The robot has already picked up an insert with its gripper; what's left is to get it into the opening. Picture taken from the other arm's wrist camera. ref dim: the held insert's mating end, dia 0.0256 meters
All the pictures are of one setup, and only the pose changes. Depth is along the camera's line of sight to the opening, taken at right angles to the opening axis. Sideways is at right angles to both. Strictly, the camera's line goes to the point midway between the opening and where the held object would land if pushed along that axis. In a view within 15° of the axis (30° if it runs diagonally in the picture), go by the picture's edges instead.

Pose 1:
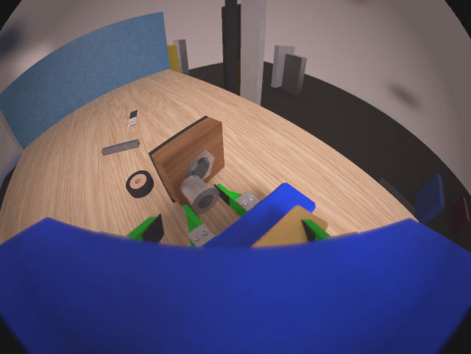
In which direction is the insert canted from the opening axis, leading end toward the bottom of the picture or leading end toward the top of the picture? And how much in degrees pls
up, 9°
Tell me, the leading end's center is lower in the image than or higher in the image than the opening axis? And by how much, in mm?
lower, 21.4 mm
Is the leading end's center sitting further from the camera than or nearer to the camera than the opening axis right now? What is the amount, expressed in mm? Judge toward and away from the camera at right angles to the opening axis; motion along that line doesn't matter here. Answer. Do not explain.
nearer, 7.9 mm
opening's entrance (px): (200, 168)
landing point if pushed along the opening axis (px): (187, 182)

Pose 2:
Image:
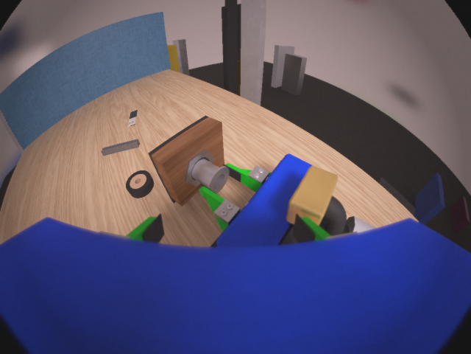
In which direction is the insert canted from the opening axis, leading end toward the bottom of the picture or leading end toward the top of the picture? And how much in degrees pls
up, 1°
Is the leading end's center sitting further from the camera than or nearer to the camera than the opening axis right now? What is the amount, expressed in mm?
nearer, 2.1 mm
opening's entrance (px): (200, 168)
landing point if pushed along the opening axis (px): (199, 168)

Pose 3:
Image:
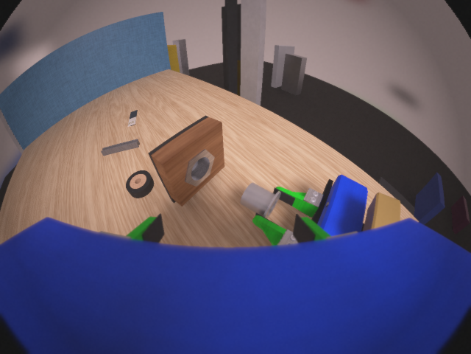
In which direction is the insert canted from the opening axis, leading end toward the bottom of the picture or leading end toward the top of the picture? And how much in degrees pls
down, 1°
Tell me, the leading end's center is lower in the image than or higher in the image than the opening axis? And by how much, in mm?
higher, 3.5 mm
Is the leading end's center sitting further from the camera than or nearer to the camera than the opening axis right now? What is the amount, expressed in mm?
further, 3.1 mm
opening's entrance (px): (200, 168)
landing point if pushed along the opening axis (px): (203, 167)

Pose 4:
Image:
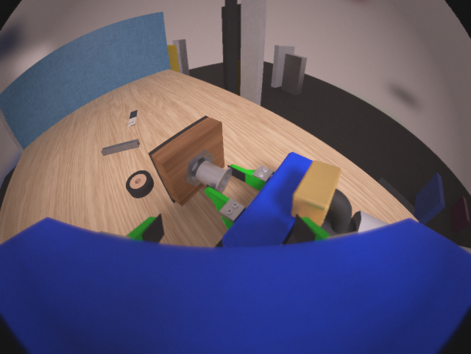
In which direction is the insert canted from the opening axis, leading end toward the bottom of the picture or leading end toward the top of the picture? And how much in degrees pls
down, 4°
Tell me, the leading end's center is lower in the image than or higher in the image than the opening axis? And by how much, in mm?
lower, 1.1 mm
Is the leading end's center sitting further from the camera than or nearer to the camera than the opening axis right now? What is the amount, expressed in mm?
nearer, 2.0 mm
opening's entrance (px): (200, 168)
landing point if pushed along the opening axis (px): (199, 169)

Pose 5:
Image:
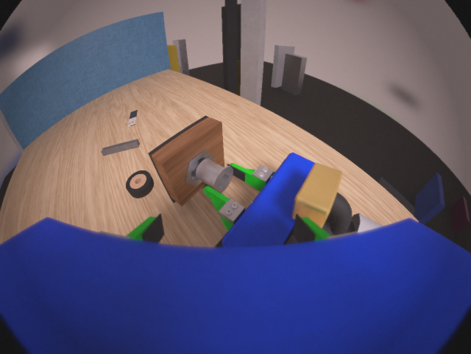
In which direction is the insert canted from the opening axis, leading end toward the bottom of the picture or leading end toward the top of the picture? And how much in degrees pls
0°
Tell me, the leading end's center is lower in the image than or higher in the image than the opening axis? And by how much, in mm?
higher, 1.7 mm
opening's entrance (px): (200, 168)
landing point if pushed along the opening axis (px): (201, 167)

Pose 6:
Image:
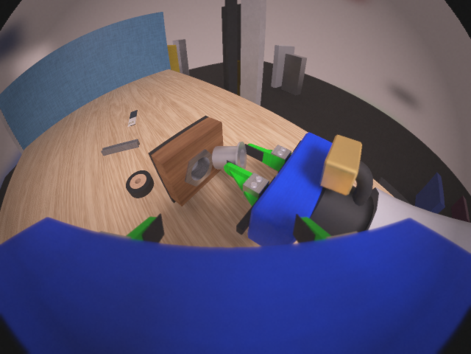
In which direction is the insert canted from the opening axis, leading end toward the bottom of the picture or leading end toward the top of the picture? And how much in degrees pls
down, 25°
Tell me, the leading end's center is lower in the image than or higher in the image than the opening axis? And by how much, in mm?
higher, 20.5 mm
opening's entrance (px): (200, 168)
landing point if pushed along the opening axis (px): (209, 153)

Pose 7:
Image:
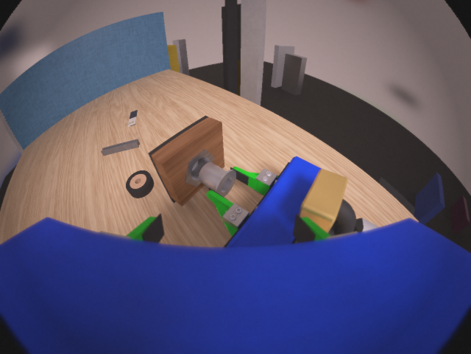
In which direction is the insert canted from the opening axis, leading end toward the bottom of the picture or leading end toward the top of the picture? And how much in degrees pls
0°
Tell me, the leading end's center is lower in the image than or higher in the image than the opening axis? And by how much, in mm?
0.0 mm
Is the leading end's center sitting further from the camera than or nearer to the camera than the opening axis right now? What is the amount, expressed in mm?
0.0 mm
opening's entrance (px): (200, 168)
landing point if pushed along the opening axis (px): (200, 168)

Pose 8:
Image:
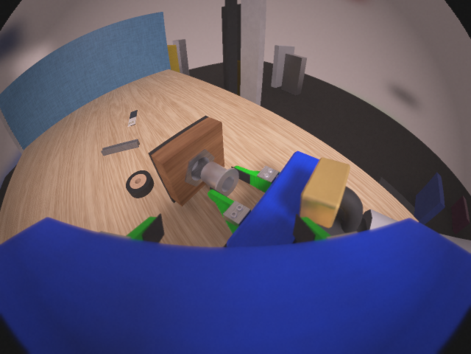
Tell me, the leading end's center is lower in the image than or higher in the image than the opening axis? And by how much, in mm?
higher, 2.2 mm
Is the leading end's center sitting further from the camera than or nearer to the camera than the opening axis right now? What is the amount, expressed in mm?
further, 1.4 mm
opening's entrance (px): (200, 168)
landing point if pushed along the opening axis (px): (202, 167)
